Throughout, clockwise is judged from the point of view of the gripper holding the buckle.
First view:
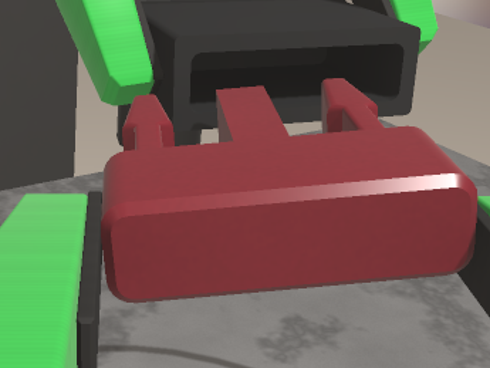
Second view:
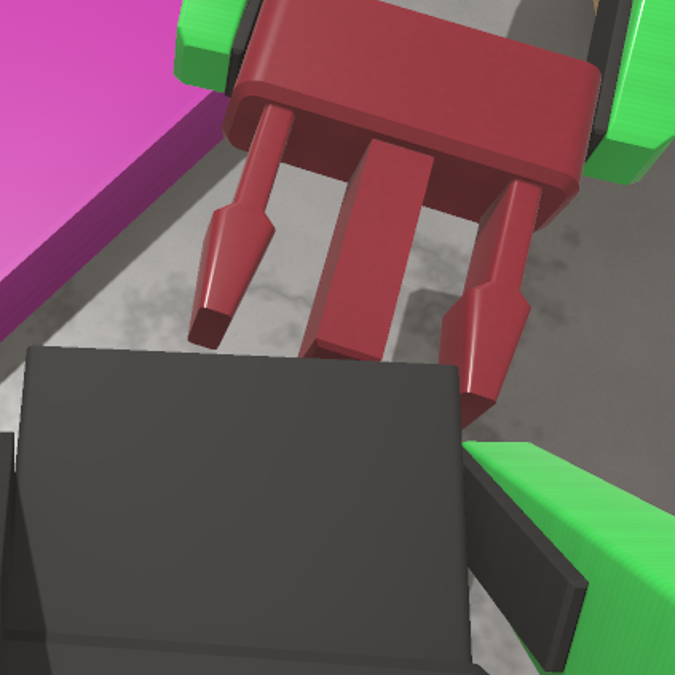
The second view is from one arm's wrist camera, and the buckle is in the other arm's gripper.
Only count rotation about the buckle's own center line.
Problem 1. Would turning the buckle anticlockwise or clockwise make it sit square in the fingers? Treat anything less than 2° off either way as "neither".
clockwise

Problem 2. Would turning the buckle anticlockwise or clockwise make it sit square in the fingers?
clockwise
